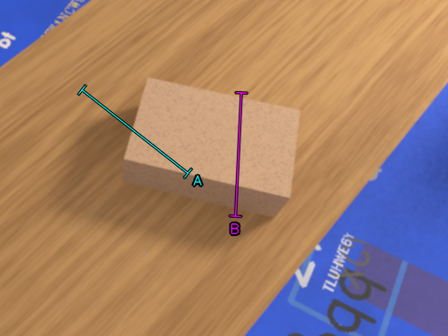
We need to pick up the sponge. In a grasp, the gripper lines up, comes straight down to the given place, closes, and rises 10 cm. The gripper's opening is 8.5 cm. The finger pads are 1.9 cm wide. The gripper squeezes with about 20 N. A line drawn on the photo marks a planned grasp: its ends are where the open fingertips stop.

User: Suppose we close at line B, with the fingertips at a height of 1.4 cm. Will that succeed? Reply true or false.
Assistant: true
